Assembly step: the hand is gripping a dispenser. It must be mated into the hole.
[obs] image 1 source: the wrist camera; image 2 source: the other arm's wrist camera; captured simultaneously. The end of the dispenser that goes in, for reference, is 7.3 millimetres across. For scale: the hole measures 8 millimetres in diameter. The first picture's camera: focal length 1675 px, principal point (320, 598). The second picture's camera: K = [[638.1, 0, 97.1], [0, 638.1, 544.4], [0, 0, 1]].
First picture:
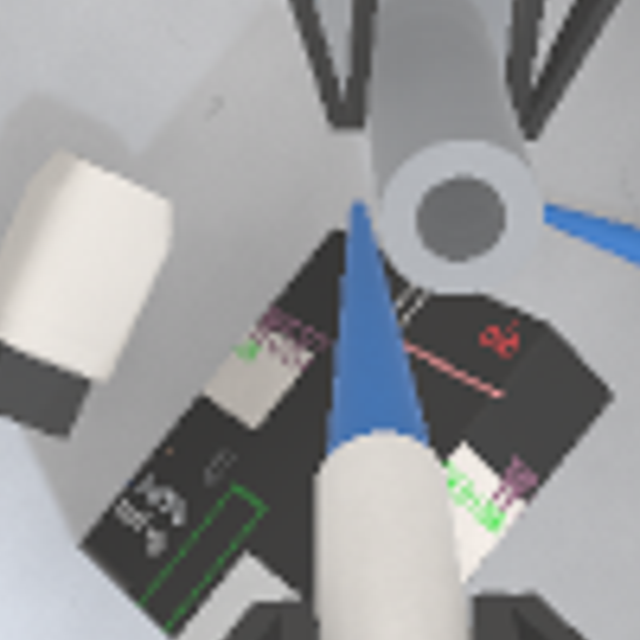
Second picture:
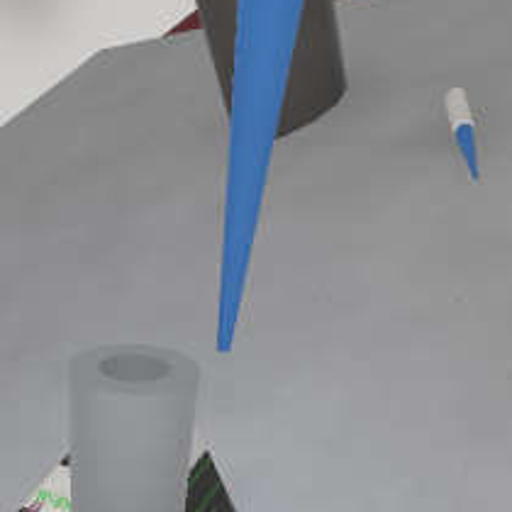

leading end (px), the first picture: (358, 208)
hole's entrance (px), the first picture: (460, 219)
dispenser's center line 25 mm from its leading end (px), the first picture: (369, 339)
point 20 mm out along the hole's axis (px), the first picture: (481, 319)
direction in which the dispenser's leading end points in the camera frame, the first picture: [-0.01, -0.58, 0.82]
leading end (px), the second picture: (223, 349)
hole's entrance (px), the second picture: (134, 367)
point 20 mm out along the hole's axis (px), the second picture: (144, 157)
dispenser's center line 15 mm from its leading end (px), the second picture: (244, 190)
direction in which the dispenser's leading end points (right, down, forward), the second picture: [-0.01, 0.79, 0.61]
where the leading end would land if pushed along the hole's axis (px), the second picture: (220, 374)
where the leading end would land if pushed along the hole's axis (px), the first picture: (357, 196)
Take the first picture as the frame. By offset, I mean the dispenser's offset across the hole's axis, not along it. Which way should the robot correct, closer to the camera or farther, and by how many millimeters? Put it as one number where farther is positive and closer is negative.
+4 mm
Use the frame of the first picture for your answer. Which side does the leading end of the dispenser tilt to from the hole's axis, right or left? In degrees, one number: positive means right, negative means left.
0.0
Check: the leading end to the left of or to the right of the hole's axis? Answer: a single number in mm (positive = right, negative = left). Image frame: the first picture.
-9
